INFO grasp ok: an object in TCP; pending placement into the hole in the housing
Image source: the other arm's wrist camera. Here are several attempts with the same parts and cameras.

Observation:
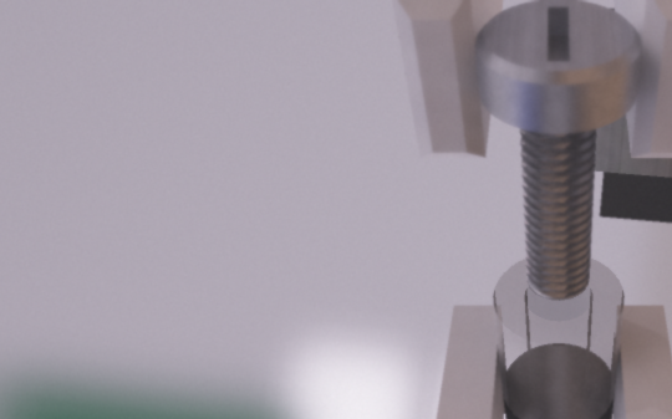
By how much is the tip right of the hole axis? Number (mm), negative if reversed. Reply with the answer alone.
0
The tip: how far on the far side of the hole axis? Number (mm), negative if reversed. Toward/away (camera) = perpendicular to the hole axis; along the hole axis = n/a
0
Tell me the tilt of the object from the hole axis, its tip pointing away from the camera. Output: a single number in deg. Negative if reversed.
0

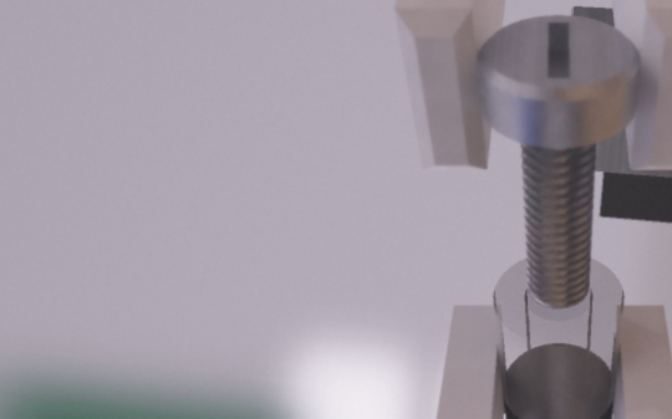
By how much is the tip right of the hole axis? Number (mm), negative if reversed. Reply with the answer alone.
0
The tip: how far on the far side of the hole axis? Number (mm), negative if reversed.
0
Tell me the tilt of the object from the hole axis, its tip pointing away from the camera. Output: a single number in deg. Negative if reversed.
0

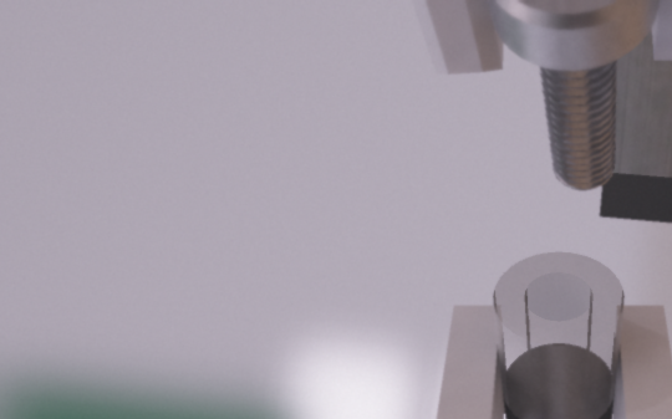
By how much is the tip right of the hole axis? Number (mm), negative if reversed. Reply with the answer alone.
3
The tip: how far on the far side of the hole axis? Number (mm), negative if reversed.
11
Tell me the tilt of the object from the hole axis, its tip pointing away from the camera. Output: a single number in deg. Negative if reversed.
21

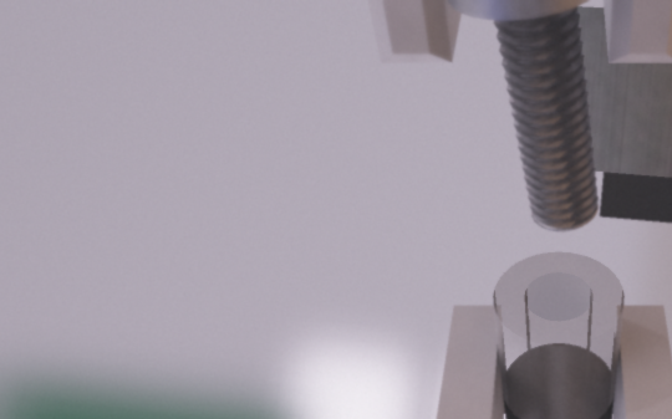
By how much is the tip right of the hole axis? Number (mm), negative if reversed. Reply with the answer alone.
1
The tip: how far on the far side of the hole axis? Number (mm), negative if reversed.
2
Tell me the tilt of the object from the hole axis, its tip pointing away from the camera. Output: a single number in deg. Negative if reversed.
-1

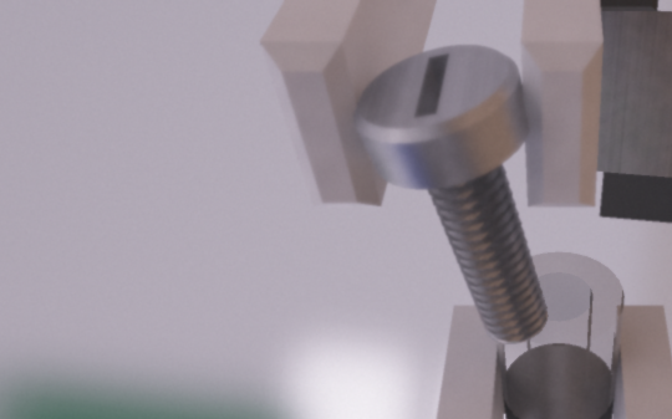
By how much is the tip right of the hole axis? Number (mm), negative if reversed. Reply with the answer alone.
-5
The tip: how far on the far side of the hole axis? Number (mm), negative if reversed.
-6
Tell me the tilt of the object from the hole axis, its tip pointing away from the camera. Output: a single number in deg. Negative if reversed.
-1

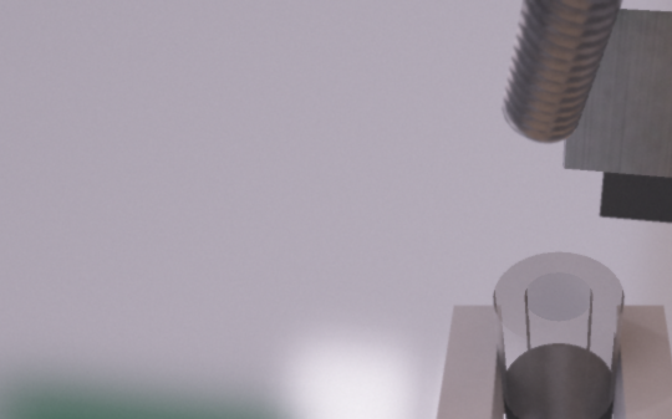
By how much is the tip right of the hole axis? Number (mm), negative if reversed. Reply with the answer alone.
-2
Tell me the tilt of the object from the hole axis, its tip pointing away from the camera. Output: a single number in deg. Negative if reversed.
18

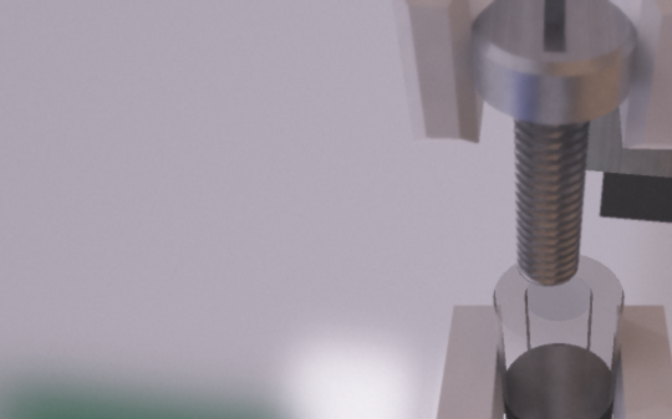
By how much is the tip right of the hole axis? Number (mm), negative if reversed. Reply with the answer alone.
-1
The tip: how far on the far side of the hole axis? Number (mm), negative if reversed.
2
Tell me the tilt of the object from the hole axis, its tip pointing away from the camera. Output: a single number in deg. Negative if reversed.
2

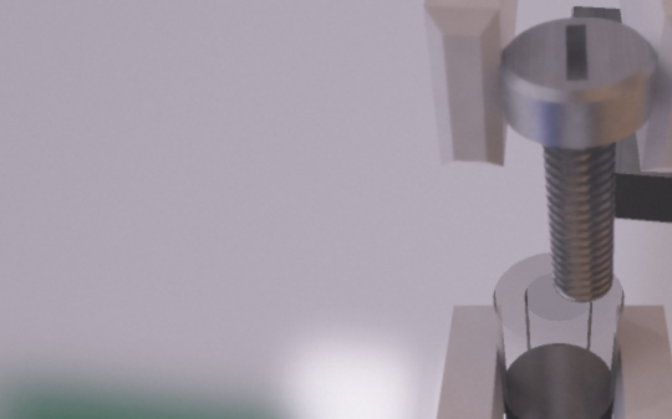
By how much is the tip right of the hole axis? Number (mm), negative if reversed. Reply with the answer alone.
3
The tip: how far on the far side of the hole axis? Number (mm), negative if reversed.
2
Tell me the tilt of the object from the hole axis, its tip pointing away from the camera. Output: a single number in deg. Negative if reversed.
1
